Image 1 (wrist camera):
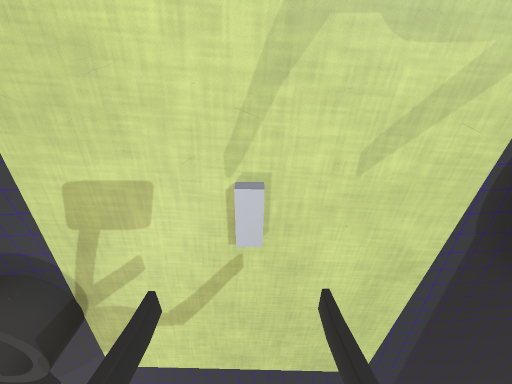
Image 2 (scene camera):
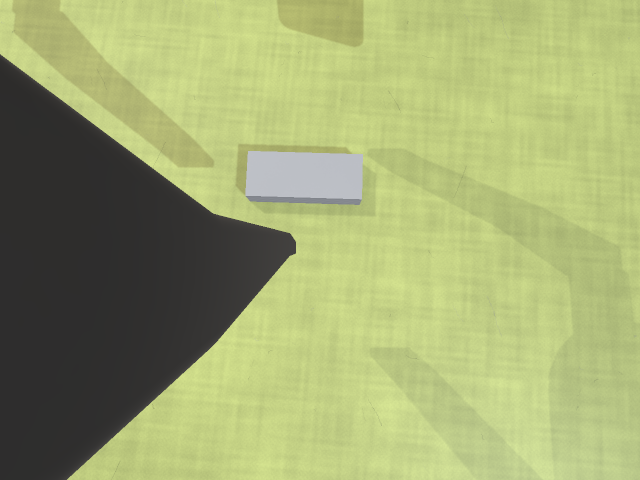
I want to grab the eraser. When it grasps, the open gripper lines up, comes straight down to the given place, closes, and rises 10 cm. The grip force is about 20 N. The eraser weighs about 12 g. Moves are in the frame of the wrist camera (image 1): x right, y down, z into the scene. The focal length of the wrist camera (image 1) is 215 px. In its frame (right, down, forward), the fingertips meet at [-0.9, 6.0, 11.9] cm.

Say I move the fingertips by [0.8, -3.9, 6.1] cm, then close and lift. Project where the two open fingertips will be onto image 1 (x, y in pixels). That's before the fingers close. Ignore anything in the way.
[200, 218] and [307, 216]

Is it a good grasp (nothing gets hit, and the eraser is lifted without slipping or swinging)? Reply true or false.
true

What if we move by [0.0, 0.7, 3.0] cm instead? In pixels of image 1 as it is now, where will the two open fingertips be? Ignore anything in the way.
[178, 289] and [306, 287]

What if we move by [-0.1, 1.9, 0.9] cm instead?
[163, 327] and [313, 324]

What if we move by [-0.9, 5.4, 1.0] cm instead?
[151, 382] and [298, 380]

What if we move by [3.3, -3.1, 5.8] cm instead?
[230, 227] and [338, 226]
